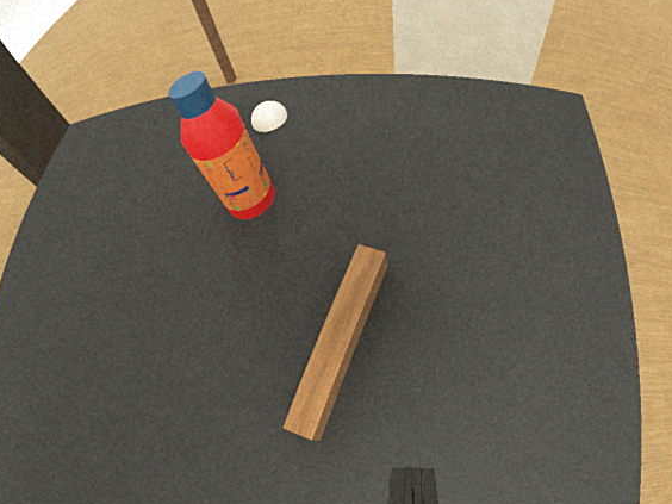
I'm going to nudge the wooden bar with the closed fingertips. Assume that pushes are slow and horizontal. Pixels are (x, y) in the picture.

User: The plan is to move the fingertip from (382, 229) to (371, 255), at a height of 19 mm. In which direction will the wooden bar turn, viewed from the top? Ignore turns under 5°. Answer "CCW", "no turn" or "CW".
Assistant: no turn

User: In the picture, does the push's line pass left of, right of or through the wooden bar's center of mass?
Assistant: Through it

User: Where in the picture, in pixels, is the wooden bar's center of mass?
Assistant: (338, 341)
